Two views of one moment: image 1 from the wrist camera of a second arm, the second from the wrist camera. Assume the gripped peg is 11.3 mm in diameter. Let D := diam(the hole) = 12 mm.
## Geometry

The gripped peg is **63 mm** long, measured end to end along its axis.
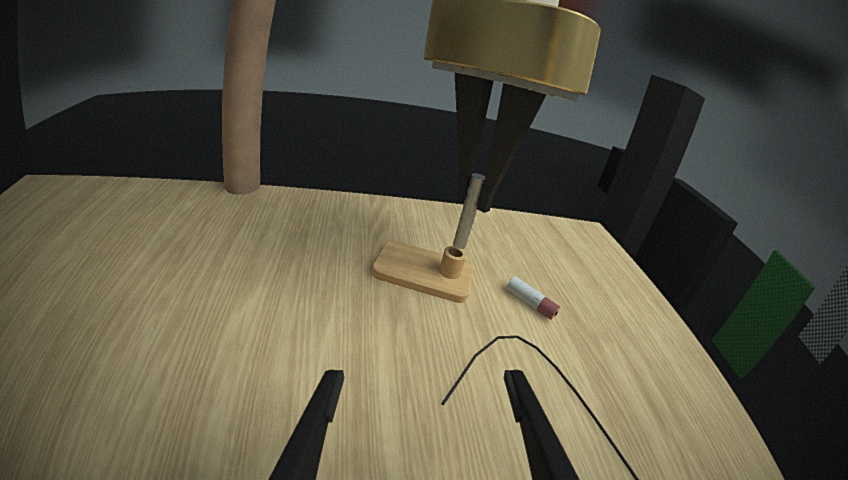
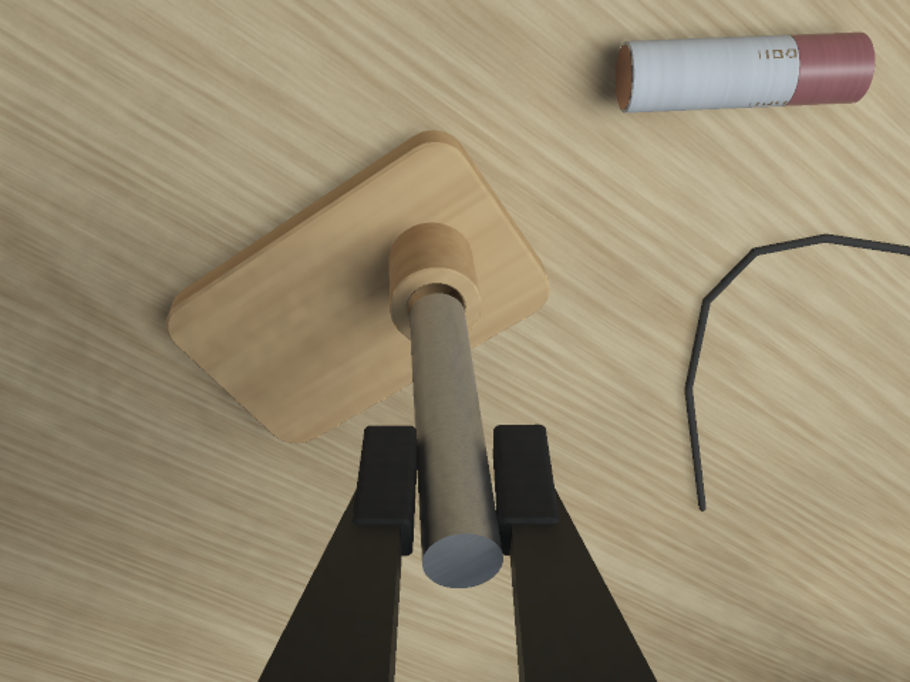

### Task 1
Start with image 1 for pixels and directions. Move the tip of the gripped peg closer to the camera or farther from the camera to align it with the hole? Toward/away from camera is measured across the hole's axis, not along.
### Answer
Closer
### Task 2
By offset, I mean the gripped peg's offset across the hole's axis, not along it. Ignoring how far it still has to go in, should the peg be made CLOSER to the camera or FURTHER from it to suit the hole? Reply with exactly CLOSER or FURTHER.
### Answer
CLOSER
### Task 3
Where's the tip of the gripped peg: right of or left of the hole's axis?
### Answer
Right
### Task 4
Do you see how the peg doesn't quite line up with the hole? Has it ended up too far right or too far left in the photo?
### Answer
It's ended up too far right.
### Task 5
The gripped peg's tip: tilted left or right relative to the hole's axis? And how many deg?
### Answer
0°
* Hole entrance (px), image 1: [455, 252]
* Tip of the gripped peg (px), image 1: [459, 245]
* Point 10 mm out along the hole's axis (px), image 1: [458, 242]
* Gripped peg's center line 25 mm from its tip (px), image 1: [466, 219]
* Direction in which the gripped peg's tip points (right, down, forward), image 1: [-0.19, 0.82, 0.53]
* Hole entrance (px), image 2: [435, 308]
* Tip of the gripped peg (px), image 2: [437, 317]
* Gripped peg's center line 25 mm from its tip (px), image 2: [445, 393]
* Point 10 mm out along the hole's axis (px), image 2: [438, 335]
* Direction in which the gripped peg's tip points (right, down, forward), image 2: [-0.07, -0.56, 0.82]
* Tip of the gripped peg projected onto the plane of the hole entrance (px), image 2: [435, 299]
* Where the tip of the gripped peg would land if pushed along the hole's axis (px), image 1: [457, 251]
